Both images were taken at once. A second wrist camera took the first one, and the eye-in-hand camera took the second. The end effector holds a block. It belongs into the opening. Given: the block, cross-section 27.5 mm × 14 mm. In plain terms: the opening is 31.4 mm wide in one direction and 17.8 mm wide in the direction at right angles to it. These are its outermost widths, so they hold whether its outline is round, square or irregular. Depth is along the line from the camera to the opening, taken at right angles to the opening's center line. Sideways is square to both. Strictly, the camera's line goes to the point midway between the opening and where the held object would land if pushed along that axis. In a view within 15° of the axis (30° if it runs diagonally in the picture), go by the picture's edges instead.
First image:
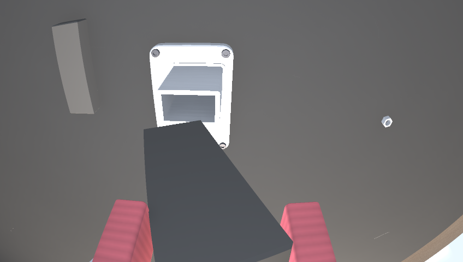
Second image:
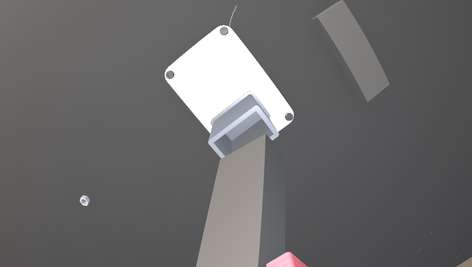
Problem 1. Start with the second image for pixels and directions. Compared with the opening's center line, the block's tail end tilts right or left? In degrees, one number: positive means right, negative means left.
-12
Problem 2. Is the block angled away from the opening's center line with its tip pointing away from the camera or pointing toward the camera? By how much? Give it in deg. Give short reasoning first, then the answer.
If it were straight, the block would be seen about 23° from end-on
It's seen about 44° from end-on
Its tail end leans 44 - 23 = 21° away from the camera, so its tip points toward the camera
Final answer: toward, 21°
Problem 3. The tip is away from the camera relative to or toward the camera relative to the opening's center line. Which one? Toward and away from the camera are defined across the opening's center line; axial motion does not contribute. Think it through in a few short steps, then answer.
The second image: tip at [251, 155], opening at [243, 138]
The first image: tip at [173, 137], opening at [188, 108]
Let g be the gap along the axis, d the offset away from the second image's camera, and s the offset to the right in the second image
s ≈ 2.3 mm
In the second image it looks 8.3 mm out along the axis: 0.33 g + 0.94 d - 0.02 s = 8.3
In the first image it looks 15.4 mm out along the axis: 0.5 g - 0.86 d - 0.12 s = 15.4
Solving: g = 29.1 mm, d = -1.3 mm
Final answer: toward
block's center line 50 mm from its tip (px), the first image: [196, 199]
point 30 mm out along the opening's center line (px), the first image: [178, 138]
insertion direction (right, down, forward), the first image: [0.00, -0.55, 0.83]
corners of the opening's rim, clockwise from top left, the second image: [213, 142], [256, 110], [273, 134], [231, 164]
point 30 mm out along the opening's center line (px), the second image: [247, 158]
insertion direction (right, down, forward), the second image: [-0.02, -0.30, 0.95]
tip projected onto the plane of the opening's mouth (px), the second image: [247, 135]
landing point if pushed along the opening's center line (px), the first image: [183, 108]
